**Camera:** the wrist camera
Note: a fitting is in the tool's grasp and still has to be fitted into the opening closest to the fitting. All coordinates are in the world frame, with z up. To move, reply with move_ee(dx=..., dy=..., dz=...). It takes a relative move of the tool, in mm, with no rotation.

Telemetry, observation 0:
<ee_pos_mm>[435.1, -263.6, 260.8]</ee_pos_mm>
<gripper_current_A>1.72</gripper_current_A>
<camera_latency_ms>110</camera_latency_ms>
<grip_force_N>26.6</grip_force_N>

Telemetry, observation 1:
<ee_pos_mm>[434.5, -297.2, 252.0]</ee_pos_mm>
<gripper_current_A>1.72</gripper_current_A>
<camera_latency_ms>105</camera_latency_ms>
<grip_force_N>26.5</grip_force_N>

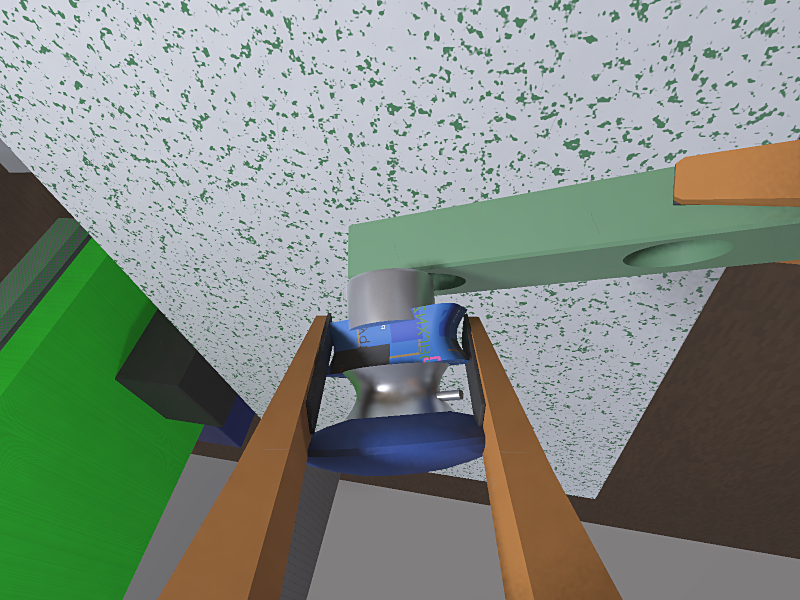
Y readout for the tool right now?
-297.2
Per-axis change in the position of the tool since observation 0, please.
[-0.6, -33.6, -8.8]
